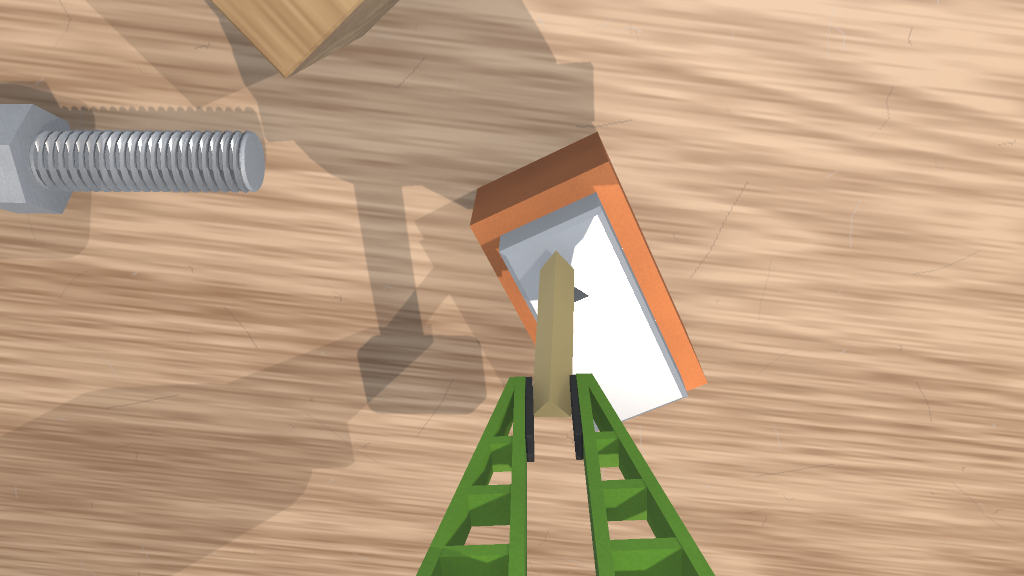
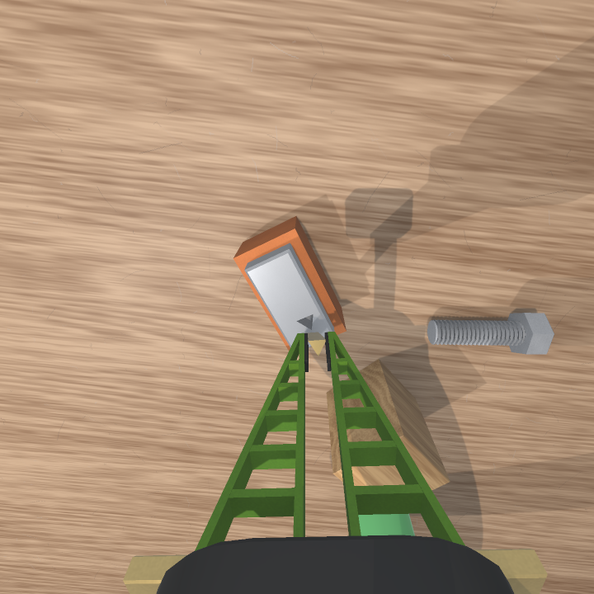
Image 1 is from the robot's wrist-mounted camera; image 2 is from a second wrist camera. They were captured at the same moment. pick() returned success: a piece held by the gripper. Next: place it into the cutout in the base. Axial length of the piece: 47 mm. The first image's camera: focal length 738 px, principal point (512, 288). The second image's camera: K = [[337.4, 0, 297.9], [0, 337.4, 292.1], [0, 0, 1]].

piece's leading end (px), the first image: (556, 263)
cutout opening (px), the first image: (565, 294)
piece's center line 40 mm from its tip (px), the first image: (551, 386)
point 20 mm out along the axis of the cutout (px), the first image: (568, 326)
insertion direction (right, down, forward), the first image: [0.02, -0.42, 0.91]
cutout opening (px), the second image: (307, 321)
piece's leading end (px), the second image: (311, 336)
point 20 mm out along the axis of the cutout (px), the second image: (307, 338)
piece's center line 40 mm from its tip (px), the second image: (316, 344)
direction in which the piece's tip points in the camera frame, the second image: [-0.04, 0.03, 1.00]
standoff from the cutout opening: 1.8 mm
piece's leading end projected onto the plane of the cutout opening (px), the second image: (311, 335)
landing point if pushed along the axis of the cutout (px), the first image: (556, 261)
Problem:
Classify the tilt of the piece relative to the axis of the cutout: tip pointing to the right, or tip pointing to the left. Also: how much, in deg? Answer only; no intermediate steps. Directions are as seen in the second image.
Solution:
left, 4 deg
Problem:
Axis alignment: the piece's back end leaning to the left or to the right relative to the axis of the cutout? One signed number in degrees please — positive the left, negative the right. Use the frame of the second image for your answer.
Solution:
-4
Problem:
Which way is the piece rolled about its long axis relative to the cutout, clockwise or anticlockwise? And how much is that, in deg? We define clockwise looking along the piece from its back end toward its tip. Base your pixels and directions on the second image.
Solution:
clockwise, 22 deg
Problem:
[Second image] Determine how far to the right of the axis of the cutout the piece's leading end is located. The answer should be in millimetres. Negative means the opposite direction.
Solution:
2.5
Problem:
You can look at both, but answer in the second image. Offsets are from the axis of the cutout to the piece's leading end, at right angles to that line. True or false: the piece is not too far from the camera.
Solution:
False
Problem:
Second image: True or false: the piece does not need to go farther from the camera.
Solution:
True
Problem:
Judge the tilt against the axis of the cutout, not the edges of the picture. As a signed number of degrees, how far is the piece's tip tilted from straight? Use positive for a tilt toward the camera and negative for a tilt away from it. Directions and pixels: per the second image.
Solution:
-27°
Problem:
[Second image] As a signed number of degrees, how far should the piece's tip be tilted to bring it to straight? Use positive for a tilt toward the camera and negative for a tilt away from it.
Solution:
+27°
